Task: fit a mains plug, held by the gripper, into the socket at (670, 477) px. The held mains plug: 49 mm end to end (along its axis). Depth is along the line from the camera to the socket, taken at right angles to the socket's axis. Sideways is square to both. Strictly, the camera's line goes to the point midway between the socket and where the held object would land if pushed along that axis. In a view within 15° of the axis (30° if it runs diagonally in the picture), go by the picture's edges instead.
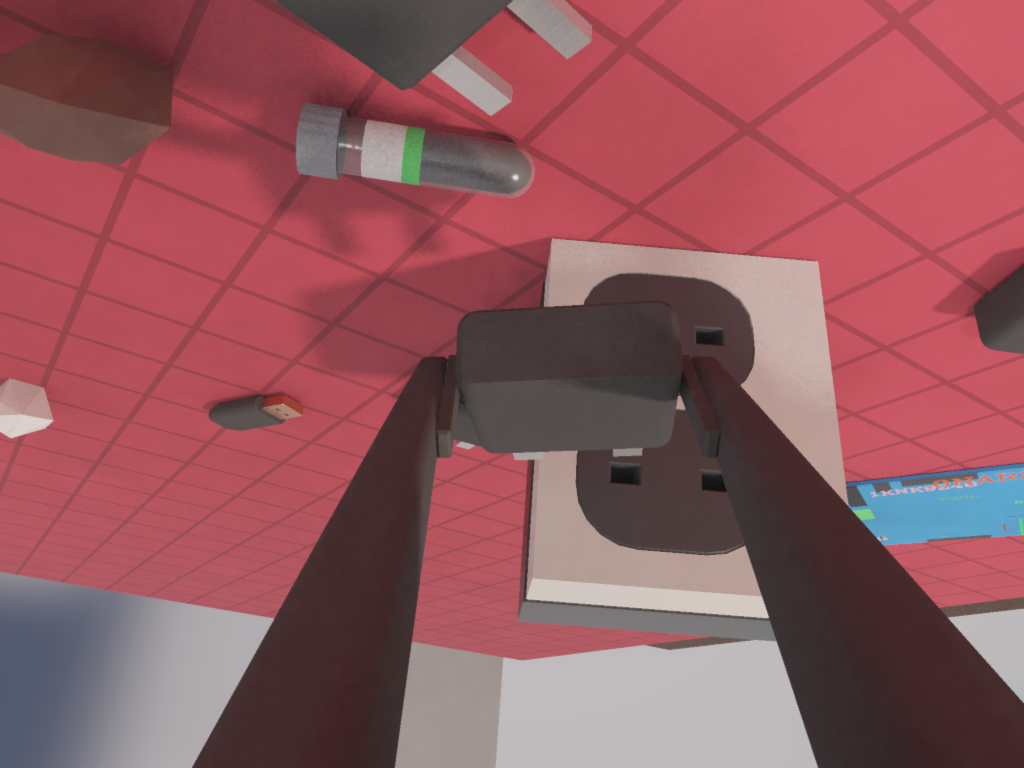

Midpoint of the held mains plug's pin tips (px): (577, 450)
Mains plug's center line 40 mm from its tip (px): (569, 368)
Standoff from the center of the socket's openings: 12 mm
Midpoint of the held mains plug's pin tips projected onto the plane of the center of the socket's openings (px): (571, 469)
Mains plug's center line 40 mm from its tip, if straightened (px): (604, 368)
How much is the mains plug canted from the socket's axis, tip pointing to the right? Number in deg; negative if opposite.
8.2
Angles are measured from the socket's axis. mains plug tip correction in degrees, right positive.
-8.2
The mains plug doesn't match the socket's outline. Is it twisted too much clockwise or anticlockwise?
anticlockwise
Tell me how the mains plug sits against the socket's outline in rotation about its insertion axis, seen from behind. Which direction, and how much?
Counterclockwise, 3.8 degrees
